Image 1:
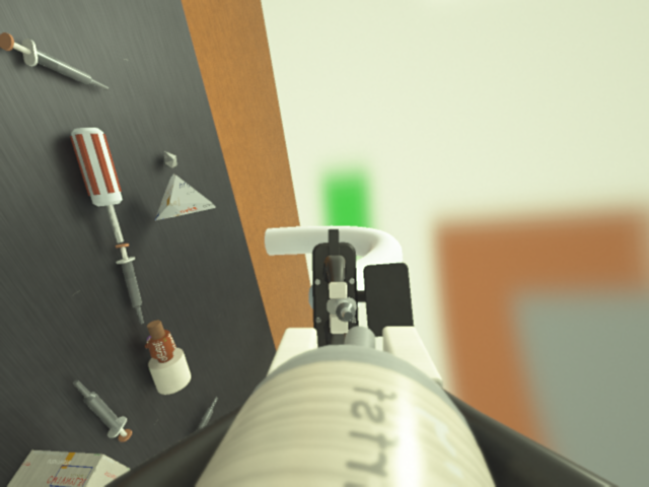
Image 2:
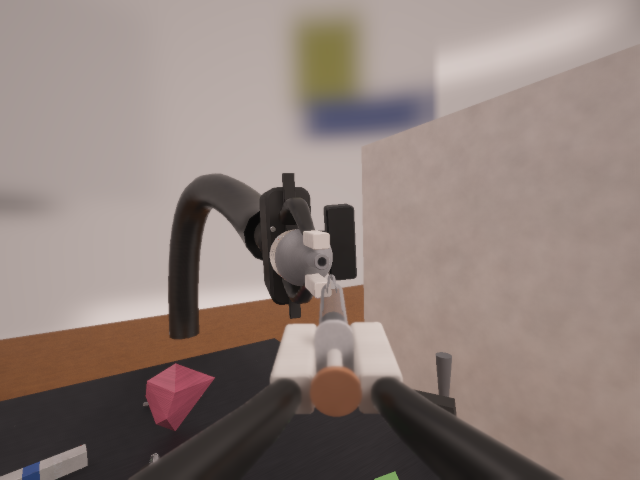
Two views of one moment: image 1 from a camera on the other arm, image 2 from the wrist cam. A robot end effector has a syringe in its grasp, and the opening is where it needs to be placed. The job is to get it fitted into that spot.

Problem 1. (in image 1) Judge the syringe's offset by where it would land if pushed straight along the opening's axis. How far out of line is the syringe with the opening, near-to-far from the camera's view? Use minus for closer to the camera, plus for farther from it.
+4.2 mm
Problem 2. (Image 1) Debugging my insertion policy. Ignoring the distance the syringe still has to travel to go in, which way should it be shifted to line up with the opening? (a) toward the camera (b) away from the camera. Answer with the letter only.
a
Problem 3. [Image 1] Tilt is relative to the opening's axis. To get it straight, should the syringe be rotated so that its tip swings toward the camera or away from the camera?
Away from the camera
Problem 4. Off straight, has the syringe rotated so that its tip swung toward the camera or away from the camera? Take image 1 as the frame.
Toward the camera
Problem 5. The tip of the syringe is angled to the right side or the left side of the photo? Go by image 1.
It is angled to the right side.
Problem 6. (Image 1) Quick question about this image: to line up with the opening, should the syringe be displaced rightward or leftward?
It should be displaced rightward.
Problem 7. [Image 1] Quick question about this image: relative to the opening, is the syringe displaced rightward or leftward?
It's displaced leftward.
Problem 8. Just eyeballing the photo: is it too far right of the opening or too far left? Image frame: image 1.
It's too far left.
